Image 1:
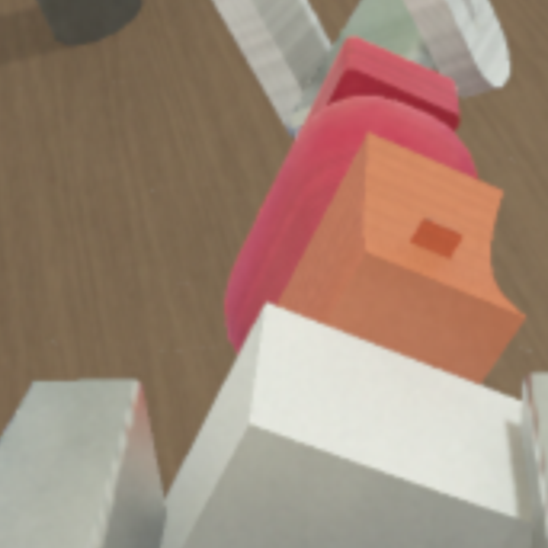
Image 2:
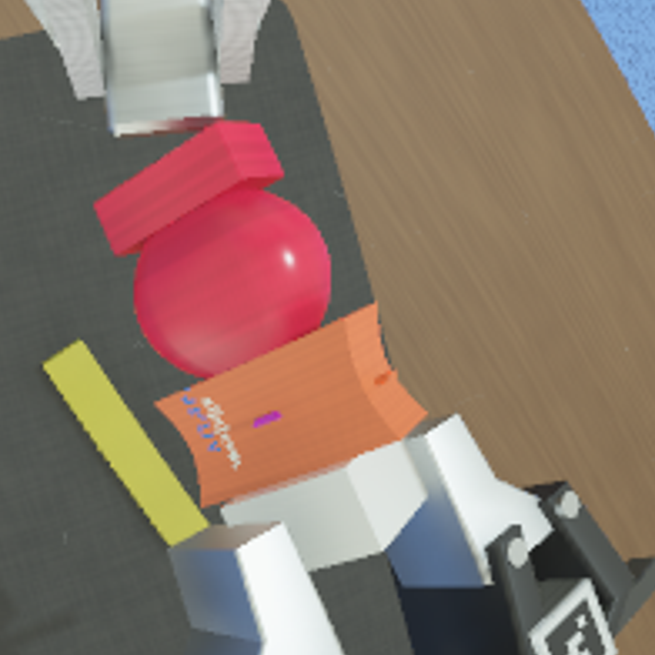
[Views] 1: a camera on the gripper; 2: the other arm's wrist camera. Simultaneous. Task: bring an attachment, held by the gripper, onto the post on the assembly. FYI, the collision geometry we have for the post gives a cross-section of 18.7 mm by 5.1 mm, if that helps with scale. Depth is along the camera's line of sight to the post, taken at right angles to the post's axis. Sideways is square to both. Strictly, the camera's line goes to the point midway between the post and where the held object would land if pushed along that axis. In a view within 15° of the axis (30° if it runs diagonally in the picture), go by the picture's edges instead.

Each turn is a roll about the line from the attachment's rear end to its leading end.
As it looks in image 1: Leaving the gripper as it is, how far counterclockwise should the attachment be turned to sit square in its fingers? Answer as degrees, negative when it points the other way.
27.2
